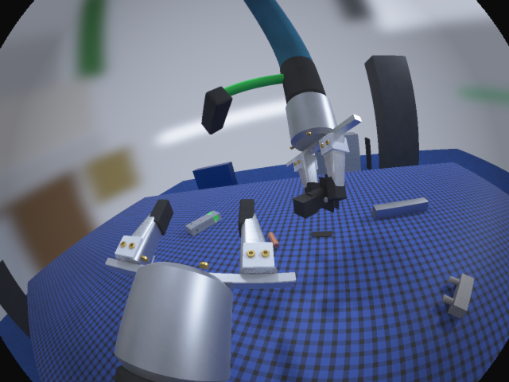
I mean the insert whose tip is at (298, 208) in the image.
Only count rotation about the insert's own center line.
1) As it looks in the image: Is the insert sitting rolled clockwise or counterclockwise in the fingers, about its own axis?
Clockwise
